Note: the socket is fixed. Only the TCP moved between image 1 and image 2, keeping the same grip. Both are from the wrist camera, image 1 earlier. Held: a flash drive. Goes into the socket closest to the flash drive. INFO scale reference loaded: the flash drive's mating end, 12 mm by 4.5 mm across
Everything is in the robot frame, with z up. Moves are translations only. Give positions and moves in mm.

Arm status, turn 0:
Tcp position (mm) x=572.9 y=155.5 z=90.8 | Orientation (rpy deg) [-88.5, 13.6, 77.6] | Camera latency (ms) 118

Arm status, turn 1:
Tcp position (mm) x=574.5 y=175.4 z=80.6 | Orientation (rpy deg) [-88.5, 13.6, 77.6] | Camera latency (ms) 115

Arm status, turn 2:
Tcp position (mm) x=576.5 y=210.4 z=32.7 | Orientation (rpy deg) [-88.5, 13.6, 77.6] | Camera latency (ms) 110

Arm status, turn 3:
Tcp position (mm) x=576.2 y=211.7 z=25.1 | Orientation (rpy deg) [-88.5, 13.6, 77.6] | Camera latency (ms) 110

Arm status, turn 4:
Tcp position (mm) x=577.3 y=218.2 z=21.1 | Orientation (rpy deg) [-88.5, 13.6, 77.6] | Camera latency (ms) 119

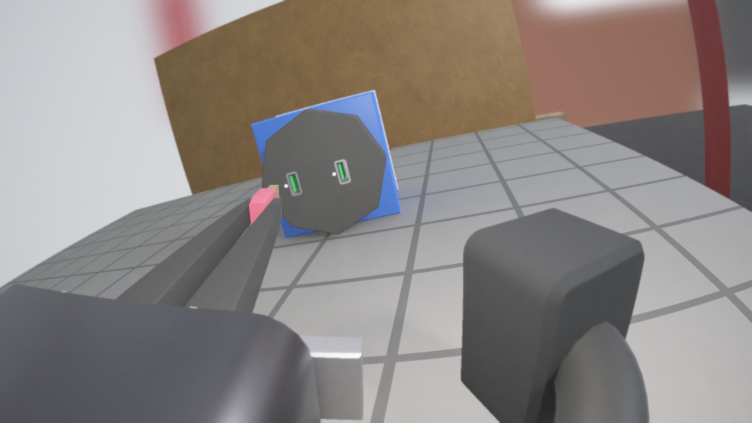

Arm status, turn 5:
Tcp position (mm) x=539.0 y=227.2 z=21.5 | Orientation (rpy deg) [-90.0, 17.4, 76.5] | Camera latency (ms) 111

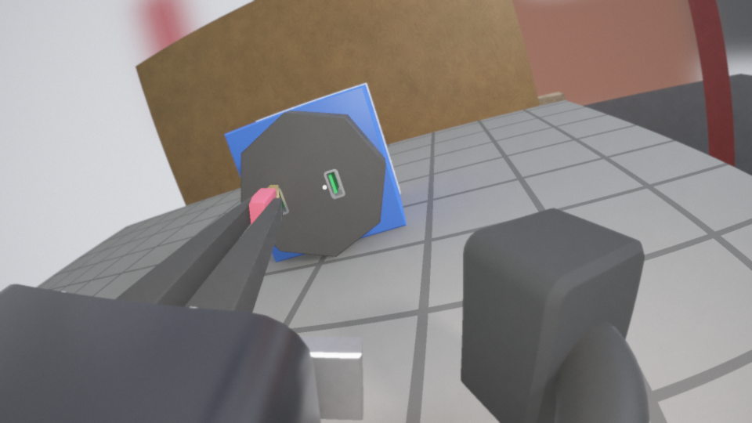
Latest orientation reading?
[-90.0, 17.4, 76.5]
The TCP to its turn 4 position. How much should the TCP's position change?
x=38.3 y=-9.0 z=-0.4
